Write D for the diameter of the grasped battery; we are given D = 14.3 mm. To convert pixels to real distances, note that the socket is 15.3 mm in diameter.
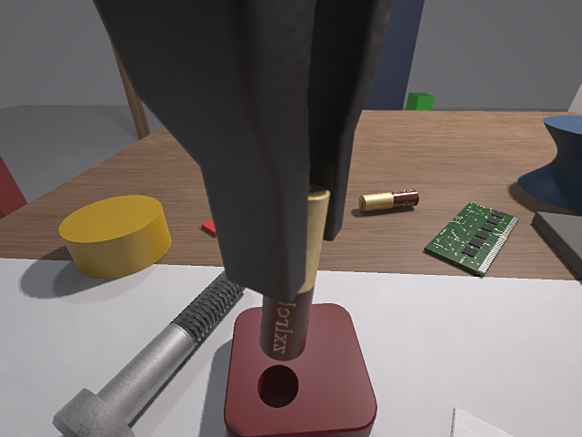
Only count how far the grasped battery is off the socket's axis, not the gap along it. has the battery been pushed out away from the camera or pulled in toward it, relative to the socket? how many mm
pulled in toward the camera, 1.6 mm
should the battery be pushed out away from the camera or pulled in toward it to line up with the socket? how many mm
pushed out away from the camera, 1.6 mm
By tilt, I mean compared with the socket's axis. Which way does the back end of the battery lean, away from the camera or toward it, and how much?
Away from the camera, 9 degrees.
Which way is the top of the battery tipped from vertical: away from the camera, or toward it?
away
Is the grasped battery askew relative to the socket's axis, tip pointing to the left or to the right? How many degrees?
Left, 6°
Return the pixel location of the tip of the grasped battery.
[282, 342]
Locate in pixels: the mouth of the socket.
[278, 384]
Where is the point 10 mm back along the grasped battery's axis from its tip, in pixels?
[285, 317]
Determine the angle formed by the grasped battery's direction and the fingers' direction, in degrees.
11°
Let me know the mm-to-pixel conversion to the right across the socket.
2.7
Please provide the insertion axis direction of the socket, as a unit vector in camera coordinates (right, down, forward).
[0.00, 0.85, 0.53]
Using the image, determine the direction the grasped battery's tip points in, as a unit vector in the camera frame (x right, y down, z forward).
[-0.10, 0.92, 0.39]
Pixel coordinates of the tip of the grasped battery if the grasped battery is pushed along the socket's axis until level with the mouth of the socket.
[283, 389]
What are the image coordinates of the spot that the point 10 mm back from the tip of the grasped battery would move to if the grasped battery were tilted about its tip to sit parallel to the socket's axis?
[281, 321]
